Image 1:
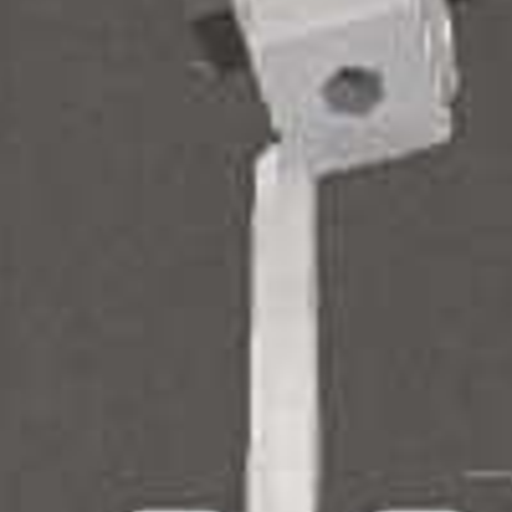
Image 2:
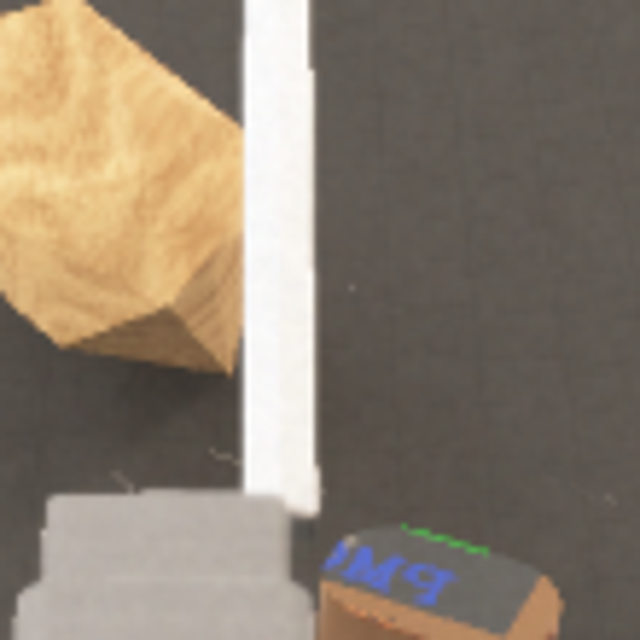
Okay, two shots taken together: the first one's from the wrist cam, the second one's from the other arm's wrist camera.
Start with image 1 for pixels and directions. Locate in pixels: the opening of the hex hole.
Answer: (352, 94)
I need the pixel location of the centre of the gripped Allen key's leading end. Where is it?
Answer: (284, 166)
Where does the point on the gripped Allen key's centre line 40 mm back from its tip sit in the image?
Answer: (284, 420)
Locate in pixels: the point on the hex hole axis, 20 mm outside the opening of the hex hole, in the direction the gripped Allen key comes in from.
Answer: (366, 226)
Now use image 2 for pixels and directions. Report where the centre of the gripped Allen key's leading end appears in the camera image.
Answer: (280, 528)
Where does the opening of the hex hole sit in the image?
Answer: (170, 570)
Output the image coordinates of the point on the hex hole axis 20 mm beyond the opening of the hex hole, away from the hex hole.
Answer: (174, 354)
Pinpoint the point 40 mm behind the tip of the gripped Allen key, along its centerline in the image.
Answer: (277, 90)
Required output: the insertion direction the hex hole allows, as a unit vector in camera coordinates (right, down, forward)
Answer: [-0.06, 0.74, -0.67]
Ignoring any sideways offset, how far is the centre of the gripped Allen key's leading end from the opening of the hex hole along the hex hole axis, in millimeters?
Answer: 5.4 mm
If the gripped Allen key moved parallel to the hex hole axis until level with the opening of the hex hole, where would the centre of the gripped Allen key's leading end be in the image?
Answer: (281, 590)
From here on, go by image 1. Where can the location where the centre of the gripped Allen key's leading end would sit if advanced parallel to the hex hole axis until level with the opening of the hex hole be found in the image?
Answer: (282, 132)
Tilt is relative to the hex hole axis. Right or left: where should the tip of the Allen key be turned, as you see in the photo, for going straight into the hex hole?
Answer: left
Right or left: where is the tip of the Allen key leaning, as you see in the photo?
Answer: right
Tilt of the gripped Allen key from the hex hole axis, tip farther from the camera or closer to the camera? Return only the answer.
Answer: Farther
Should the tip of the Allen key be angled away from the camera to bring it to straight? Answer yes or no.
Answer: no
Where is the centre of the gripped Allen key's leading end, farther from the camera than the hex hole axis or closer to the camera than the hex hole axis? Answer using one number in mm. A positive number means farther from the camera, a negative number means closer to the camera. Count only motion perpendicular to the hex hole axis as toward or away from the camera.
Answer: 3.4
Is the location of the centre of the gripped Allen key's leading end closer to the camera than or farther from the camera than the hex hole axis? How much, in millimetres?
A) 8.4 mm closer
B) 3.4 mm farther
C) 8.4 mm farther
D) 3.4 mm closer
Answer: B
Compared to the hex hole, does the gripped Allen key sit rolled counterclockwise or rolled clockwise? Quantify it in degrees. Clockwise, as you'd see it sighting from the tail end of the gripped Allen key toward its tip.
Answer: 0°
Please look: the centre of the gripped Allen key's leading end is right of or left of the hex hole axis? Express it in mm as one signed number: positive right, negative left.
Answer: -6.8
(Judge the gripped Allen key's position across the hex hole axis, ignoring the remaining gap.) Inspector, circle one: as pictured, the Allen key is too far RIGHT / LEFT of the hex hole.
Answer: Left
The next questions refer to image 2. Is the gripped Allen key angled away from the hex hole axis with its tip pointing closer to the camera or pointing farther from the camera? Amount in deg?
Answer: Farther, 7°
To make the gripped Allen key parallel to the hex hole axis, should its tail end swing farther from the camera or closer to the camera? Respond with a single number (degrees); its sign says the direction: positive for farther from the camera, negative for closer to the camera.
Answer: 7
